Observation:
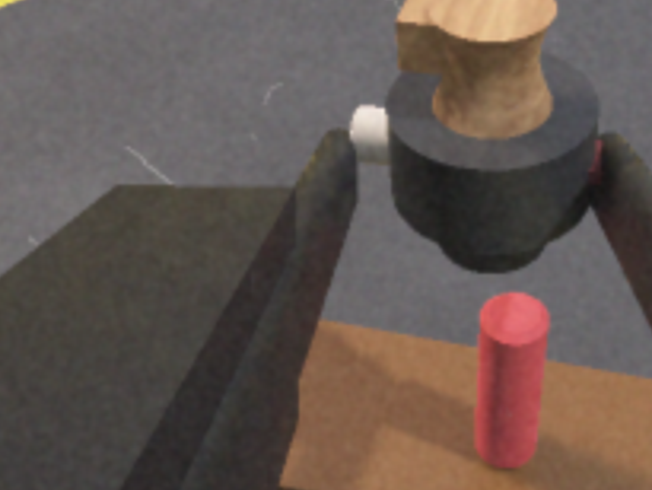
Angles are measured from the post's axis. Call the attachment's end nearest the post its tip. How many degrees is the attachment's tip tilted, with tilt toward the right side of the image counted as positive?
2°
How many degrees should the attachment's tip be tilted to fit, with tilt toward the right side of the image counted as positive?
-2°
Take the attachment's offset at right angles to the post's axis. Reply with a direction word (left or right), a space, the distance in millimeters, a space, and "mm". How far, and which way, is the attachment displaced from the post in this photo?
left 3.9 mm
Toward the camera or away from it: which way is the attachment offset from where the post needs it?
Toward
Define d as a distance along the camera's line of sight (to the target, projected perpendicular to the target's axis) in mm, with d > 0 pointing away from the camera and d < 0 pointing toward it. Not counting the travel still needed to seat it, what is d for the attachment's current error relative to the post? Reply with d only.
-3.3
